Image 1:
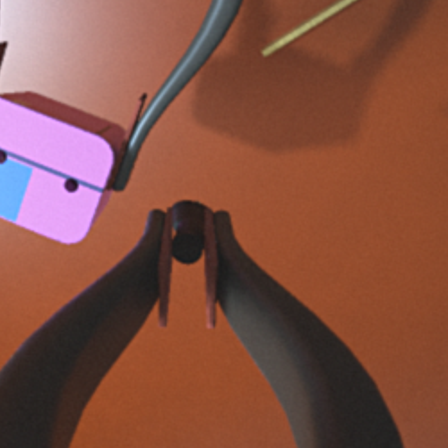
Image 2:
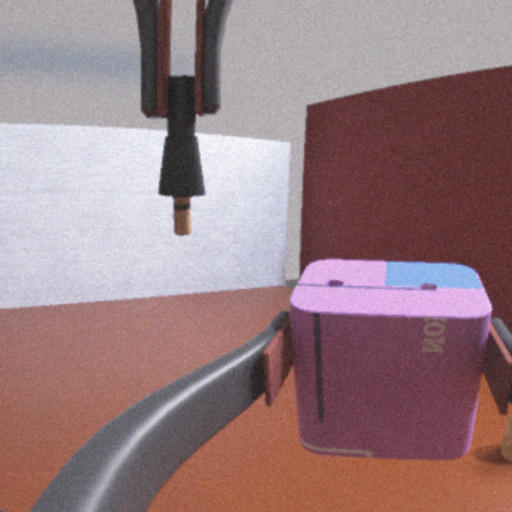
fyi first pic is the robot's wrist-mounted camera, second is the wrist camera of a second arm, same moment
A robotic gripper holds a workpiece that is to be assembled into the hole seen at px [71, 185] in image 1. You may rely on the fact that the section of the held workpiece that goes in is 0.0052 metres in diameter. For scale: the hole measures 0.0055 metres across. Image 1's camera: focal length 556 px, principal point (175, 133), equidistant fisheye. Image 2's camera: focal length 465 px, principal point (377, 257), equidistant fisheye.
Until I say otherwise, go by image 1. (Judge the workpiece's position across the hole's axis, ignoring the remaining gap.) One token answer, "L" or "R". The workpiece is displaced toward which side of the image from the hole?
R
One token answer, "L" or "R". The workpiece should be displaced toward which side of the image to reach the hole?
L
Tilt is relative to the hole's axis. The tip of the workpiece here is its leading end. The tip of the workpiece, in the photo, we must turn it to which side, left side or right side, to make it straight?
left
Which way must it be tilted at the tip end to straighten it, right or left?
left
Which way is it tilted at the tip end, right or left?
right
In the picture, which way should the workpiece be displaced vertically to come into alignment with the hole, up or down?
Up
